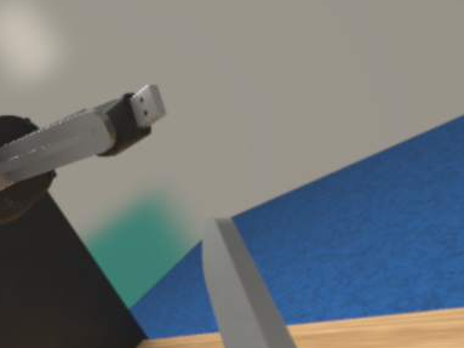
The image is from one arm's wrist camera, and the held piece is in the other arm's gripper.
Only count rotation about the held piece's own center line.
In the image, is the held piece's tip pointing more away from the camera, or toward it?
Toward
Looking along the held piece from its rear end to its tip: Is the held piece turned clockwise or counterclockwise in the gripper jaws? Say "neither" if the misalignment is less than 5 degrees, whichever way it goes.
Counterclockwise
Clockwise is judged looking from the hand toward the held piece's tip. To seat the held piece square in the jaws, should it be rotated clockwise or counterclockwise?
Clockwise
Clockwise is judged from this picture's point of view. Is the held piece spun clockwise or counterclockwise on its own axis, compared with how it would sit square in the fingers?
Clockwise
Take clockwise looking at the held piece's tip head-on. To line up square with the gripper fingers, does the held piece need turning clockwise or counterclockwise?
Counterclockwise
